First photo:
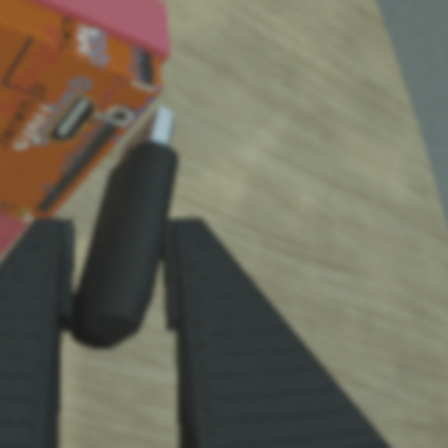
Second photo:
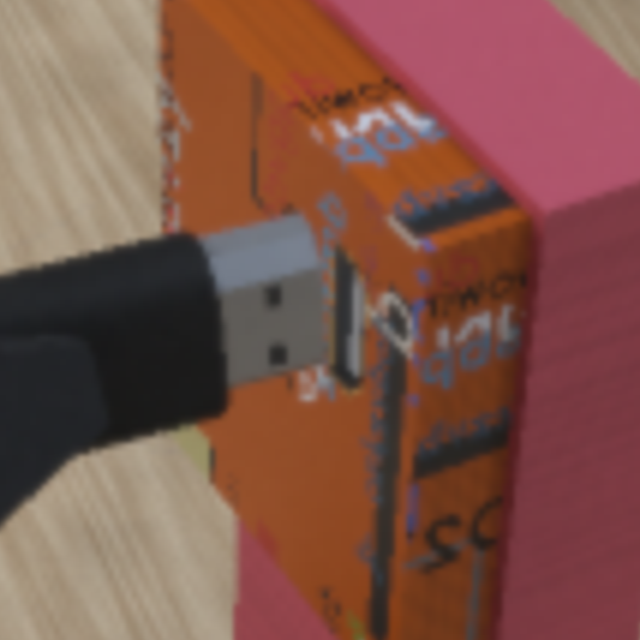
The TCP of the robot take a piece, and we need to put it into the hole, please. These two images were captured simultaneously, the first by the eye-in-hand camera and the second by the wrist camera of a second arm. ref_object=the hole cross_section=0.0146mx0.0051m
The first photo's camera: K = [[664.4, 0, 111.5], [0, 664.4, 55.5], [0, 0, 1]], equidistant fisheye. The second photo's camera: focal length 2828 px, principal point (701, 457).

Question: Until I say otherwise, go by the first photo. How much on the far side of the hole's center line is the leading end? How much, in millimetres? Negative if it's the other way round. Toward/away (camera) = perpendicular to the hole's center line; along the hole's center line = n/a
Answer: -7.4
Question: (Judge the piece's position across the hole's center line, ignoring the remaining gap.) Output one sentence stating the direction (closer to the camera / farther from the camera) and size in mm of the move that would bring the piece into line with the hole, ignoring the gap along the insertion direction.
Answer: Move it 7.4 mm farther from the camera.
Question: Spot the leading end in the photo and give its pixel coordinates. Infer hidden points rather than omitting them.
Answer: (151, 131)
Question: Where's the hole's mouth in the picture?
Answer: (72, 121)
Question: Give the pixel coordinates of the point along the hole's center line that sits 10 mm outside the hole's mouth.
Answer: (70, 158)
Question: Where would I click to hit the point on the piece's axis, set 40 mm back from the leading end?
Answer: (106, 320)
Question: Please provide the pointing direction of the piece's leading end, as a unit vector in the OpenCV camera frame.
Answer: [0.20, -0.63, 0.75]
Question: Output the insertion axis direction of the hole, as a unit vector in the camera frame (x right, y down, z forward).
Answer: [0.00, -0.66, 0.75]
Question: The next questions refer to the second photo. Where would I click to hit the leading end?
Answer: (317, 296)
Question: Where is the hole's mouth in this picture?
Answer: (348, 326)
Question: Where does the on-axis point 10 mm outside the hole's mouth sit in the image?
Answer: (247, 360)
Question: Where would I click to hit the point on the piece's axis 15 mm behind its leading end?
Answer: (137, 342)
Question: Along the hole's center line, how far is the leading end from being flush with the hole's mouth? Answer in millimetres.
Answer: 9.4 mm
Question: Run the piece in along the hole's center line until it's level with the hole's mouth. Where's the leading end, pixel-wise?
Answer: (416, 263)
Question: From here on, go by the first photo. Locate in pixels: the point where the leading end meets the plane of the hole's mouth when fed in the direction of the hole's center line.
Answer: (149, 95)
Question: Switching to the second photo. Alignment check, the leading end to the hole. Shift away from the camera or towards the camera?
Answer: away
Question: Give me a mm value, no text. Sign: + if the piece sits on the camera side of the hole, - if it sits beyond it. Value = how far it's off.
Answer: 16.7
